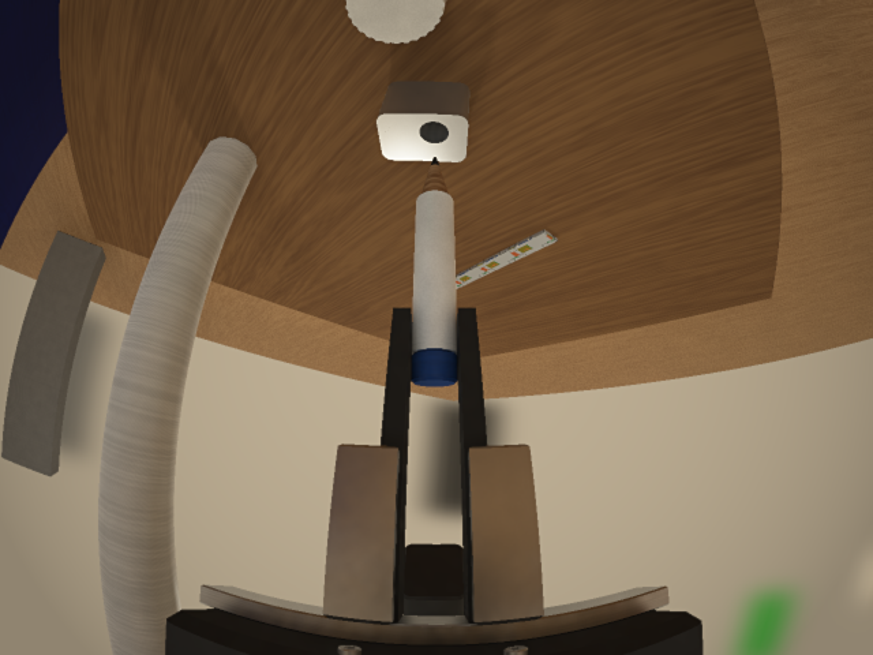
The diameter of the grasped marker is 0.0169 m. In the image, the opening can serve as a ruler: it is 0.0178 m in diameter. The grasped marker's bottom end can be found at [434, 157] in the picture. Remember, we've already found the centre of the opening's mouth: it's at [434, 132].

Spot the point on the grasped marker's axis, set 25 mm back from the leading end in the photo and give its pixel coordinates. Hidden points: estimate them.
[434, 194]
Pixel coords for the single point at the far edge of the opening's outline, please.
[432, 143]
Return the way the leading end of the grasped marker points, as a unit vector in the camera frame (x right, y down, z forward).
[0.00, -0.95, 0.32]
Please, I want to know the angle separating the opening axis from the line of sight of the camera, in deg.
39.2°
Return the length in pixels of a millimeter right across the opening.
1.7
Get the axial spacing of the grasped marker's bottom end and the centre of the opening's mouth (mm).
38 mm
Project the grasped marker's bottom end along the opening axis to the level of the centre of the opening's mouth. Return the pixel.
[440, 114]
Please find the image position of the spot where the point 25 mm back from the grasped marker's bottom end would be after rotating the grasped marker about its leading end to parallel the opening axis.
[430, 193]
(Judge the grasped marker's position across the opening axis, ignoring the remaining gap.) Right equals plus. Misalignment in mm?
2 mm
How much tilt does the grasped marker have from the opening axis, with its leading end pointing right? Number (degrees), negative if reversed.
-4.8
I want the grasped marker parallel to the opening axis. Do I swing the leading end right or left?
Right
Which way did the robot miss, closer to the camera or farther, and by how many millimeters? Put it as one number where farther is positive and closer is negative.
-15 mm
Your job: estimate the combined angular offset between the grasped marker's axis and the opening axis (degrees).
4.8°
